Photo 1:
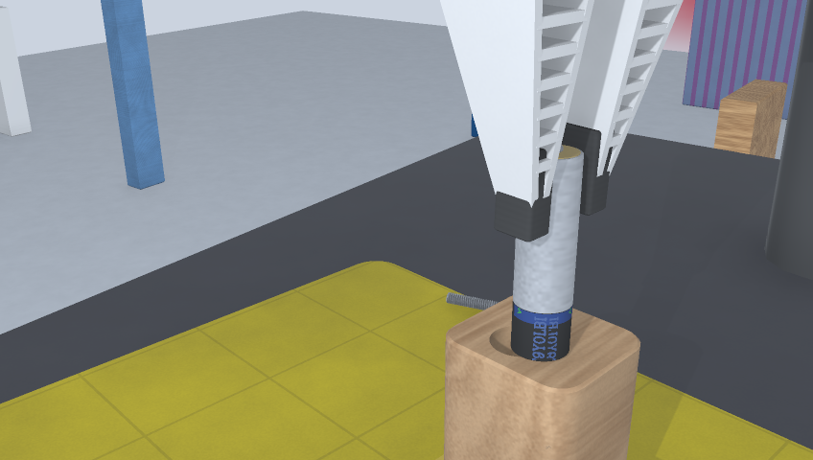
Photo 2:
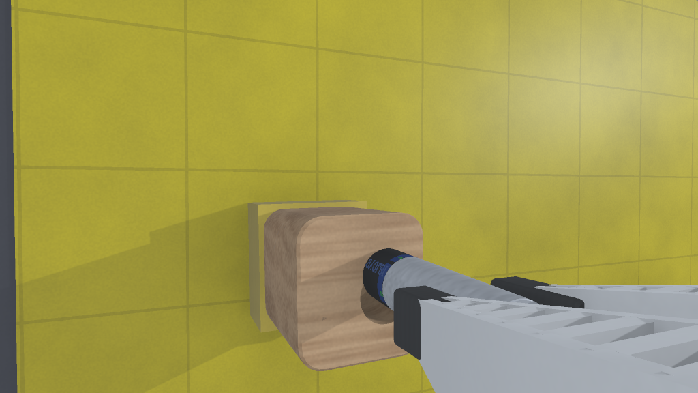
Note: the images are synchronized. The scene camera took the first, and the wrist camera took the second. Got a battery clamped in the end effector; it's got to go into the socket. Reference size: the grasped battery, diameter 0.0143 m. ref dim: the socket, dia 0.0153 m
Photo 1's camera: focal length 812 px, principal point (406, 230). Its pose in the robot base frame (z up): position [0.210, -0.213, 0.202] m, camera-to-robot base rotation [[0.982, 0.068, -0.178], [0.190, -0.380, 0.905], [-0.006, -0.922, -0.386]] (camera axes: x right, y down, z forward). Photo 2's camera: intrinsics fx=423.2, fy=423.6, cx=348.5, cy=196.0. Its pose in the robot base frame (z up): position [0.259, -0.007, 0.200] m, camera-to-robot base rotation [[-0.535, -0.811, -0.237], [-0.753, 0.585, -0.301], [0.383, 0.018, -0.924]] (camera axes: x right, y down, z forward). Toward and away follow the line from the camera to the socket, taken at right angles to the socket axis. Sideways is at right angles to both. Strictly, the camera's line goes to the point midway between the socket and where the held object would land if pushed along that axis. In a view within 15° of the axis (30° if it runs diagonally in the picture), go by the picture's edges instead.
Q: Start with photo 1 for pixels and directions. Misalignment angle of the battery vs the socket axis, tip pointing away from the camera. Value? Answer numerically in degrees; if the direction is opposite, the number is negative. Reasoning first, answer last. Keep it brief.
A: If it were straight, the battery would be seen about 59° from end-on
It's seen about 62° from end-on
Its rear end leans 62 - 59 = 3° further from the camera, so its tip points nearer to the camera
Answer: -3
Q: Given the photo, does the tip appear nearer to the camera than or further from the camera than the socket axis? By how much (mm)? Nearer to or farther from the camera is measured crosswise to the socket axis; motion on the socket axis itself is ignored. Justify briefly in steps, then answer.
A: Photo 1: tip at (539, 348), socket at (519, 340)
Photo 2: tip at (386, 274), socket at (385, 296)
Let g be the gap along the axis, d the offset away from photo 1's camera, and s the offset to the right in photo 1
s ≈ 5.0 mm
In photo 1 it looks -1.5 mm out along the axis: 0.86 g + 0.5 d - 0.01 s = -1.5
In photo 2 it looks -5.4 mm across the axis (down is positive): 0.91 d - 0.41 s = -5.4
Solving: g = 0.5 mm, d = -3.7 mm
Answer: 3.7 mm nearer
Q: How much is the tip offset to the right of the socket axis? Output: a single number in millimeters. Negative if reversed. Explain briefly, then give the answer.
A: Tip at (539, 348), socket at (519, 340)
Gap along the axis ≈ 0.5 mm
Pushed straight in, it lands at (539, 350)
Its miss has a component of 20.4 px to the right
Scale that way ≈ 4.07 px/mm
Offset = 20.4 / 4.07 = 5.0 mm
Answer: +5.0
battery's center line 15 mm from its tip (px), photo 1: (543, 292)
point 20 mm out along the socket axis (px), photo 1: (523, 269)
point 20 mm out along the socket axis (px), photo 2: (426, 316)
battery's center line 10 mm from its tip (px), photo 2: (403, 283)
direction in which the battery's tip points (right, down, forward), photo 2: [-0.35, -0.05, 0.94]
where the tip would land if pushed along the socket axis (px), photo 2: (385, 273)
